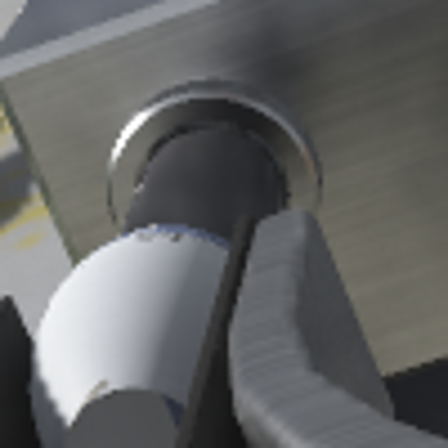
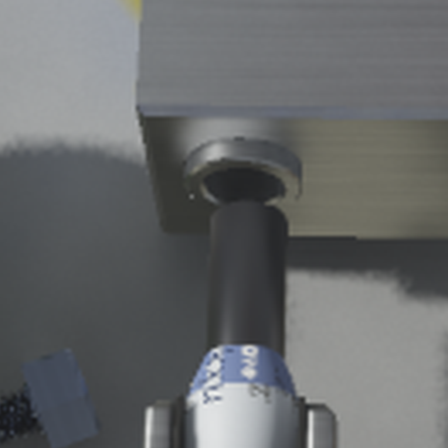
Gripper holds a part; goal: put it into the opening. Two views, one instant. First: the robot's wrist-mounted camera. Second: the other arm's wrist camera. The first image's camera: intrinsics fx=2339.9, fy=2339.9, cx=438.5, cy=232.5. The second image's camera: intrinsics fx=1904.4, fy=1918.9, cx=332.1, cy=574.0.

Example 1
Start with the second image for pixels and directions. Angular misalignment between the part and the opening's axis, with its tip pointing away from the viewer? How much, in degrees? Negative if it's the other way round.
0

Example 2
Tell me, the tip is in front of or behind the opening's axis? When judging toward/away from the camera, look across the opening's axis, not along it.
In front

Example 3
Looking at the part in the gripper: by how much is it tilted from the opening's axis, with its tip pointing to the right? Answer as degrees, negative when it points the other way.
0

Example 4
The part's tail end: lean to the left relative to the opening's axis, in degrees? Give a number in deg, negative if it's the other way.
0
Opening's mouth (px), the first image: [212, 194]
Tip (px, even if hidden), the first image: [211, 196]
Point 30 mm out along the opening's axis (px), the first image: [162, 354]
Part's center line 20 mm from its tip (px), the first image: [181, 299]
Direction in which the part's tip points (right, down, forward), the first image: [0.01, -0.35, 0.94]
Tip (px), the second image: [249, 218]
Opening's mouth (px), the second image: [243, 189]
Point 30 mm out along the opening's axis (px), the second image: [235, 393]
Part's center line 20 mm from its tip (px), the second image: [245, 355]
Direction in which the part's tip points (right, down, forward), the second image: [0.02, -0.95, 0.30]
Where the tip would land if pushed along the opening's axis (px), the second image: [250, 184]
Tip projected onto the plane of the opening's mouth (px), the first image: [218, 172]

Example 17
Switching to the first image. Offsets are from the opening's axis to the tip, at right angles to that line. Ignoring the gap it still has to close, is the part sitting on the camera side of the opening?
Yes

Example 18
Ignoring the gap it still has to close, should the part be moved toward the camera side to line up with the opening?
No
